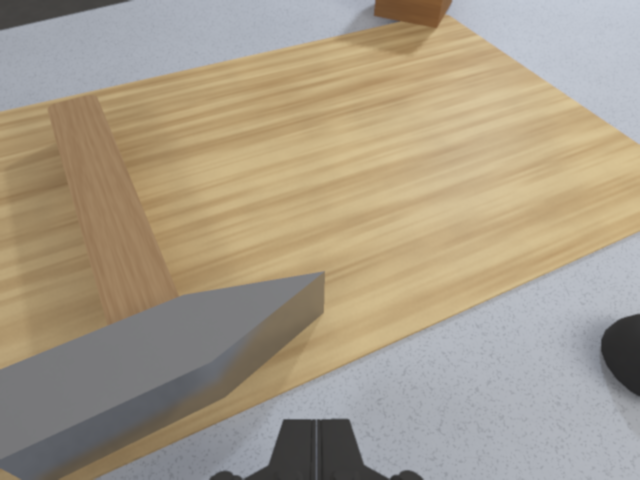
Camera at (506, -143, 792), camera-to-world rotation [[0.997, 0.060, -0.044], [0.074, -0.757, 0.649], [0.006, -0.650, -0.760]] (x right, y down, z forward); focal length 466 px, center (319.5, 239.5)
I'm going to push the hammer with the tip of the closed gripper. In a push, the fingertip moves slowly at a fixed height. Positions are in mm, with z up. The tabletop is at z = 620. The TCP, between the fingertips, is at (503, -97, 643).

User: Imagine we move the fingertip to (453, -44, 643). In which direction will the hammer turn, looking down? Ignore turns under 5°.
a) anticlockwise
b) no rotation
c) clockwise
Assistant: a
